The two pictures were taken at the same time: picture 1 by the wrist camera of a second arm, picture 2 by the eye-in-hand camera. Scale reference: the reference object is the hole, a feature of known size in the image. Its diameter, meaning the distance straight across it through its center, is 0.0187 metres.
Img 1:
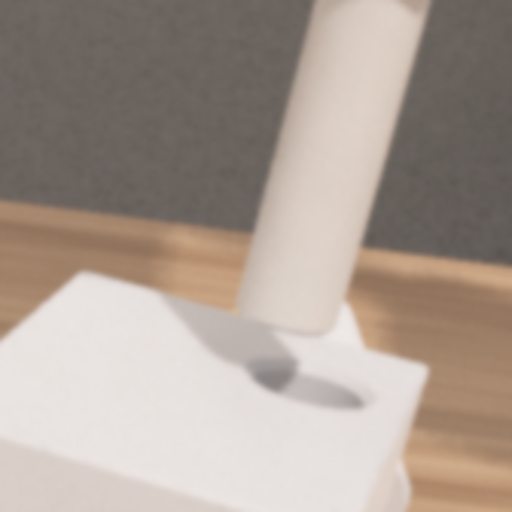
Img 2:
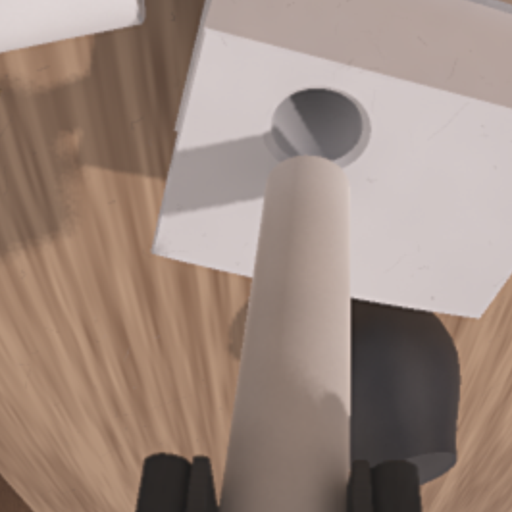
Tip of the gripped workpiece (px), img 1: [284, 320]
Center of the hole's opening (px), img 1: [310, 383]
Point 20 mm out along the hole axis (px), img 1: [343, 266]
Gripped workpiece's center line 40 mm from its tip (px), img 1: [352, 74]
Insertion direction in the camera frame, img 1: [-0.16, 0.89, 0.43]
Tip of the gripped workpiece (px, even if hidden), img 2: [308, 185]
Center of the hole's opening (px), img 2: [316, 131]
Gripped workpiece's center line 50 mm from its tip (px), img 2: [292, 406]
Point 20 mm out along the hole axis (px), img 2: [317, 197]
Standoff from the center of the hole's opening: 9 mm
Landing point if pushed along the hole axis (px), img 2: [308, 157]
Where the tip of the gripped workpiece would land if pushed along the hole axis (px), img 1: [270, 372]
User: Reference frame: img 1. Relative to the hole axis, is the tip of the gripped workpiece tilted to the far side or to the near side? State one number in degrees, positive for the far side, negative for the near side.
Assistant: -2
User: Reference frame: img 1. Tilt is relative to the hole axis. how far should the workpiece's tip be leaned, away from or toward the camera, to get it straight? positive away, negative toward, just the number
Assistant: +2°
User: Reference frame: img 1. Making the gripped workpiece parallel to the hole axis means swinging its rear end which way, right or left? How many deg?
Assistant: 0 degrees
